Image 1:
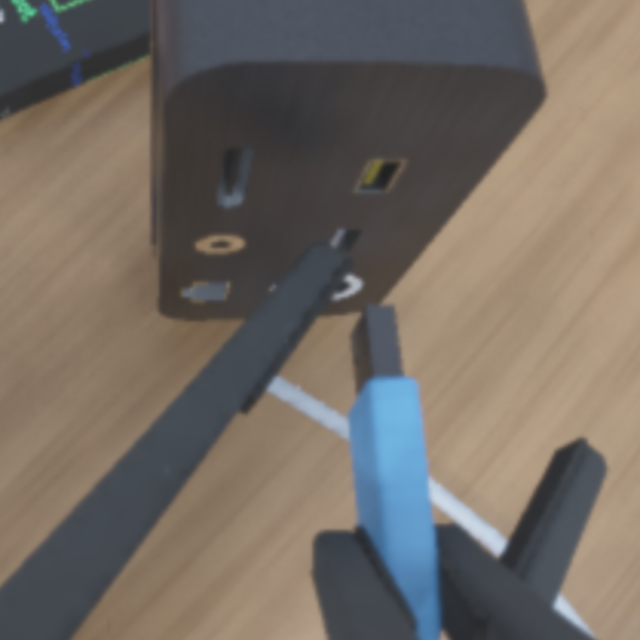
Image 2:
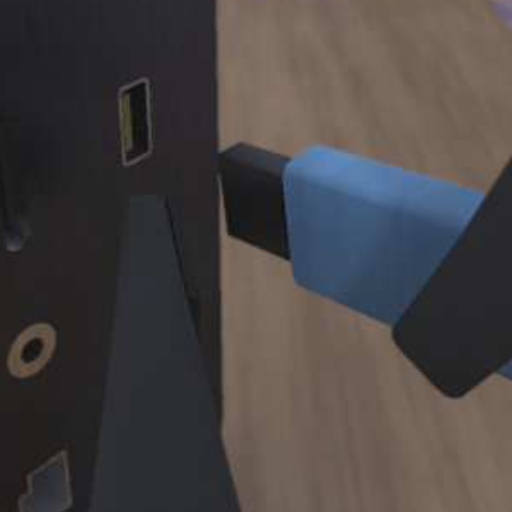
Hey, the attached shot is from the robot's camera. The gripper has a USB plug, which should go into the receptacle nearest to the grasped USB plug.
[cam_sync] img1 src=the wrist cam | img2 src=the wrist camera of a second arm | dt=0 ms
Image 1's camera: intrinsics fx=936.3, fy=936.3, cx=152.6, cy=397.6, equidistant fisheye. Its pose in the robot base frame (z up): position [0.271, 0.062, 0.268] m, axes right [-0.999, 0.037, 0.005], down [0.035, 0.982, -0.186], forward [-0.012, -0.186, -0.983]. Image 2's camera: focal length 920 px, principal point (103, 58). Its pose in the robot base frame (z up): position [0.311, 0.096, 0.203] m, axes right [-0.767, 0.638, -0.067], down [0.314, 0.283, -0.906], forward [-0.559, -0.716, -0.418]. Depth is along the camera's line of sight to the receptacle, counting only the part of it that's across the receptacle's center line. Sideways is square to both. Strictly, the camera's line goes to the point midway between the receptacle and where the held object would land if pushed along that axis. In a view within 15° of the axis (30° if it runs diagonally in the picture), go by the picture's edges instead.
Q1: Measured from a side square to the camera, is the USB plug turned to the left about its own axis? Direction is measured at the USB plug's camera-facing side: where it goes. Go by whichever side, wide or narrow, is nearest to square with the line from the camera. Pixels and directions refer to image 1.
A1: No

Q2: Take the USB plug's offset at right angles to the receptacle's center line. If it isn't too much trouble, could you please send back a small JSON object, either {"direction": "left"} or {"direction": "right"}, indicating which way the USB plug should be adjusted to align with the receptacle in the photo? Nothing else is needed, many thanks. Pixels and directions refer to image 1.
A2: {"direction": "right"}

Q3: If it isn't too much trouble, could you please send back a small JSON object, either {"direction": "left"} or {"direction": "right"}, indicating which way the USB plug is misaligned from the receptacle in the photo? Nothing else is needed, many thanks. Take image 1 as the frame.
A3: {"direction": "left"}

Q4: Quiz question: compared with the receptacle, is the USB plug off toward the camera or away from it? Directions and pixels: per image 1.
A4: Toward it

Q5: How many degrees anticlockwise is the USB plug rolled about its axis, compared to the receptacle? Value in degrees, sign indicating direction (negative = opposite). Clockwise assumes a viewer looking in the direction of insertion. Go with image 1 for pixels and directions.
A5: 0

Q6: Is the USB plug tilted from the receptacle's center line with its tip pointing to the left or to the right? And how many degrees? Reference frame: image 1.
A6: Left, 1°

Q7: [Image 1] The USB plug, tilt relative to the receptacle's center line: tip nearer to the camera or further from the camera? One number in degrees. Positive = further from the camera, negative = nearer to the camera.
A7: 8

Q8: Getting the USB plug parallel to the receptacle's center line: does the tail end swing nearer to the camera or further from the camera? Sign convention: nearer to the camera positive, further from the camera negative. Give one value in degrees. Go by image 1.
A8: -8

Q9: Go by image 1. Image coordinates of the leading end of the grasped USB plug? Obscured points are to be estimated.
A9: (371, 319)

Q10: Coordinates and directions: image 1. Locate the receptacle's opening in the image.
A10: (379, 176)

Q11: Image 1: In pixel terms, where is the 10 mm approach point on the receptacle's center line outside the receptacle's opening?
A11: (386, 235)

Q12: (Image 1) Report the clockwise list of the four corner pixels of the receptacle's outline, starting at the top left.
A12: (372, 160), (403, 160), (384, 191), (355, 192)

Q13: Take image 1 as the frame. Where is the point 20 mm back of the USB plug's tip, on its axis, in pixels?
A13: (386, 449)

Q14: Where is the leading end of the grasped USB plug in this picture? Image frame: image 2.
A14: (233, 188)

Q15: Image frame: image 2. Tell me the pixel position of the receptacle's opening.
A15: (135, 122)

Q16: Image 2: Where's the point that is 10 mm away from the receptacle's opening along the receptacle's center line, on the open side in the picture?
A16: (181, 145)

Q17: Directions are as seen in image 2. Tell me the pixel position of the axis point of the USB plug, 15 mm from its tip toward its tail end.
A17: (325, 222)

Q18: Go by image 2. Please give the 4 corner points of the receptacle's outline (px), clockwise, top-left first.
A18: (120, 91), (145, 80), (149, 151), (125, 163)

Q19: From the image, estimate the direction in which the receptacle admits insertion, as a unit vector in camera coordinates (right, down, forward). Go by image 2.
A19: [-0.65, -0.28, 0.71]

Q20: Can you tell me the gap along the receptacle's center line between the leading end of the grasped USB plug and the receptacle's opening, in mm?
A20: 23.7 mm

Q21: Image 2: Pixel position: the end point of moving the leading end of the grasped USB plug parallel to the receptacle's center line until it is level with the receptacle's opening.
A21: (114, 127)

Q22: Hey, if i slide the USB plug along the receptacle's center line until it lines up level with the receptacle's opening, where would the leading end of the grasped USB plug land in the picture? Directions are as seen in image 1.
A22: (354, 174)

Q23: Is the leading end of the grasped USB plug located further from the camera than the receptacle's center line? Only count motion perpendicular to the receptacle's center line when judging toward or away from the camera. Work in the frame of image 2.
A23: No

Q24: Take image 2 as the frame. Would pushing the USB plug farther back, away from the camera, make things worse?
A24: No
